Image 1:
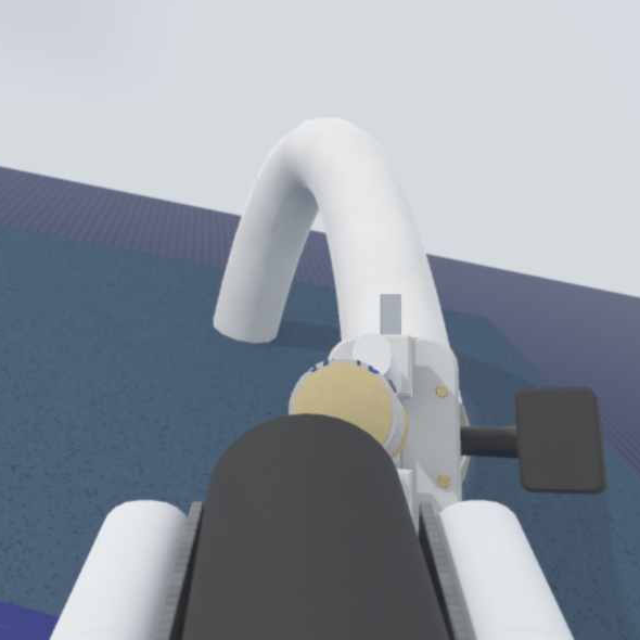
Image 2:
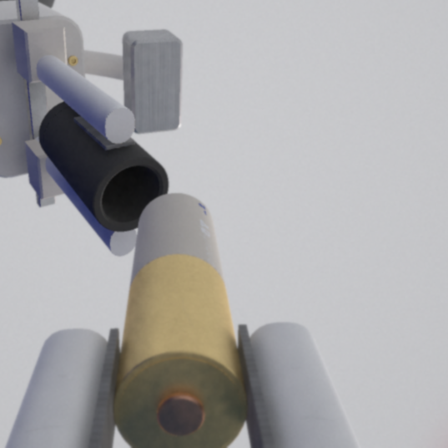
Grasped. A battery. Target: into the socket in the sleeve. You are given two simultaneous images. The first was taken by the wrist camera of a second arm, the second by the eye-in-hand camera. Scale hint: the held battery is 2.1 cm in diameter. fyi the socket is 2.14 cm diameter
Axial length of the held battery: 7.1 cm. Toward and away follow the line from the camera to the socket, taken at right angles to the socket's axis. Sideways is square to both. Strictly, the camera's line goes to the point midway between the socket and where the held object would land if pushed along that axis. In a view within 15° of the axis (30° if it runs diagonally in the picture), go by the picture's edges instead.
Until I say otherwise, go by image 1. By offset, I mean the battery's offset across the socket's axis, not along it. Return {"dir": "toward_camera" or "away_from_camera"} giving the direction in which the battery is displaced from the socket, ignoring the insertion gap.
{"dir": "away_from_camera"}
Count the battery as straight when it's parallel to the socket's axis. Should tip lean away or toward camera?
away
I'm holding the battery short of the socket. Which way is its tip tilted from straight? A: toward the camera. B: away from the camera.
A
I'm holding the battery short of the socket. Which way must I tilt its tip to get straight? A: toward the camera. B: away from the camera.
B
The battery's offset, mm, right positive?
8 mm
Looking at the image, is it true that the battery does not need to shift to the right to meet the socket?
Yes
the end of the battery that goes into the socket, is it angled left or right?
left
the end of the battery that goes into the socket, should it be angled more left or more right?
right
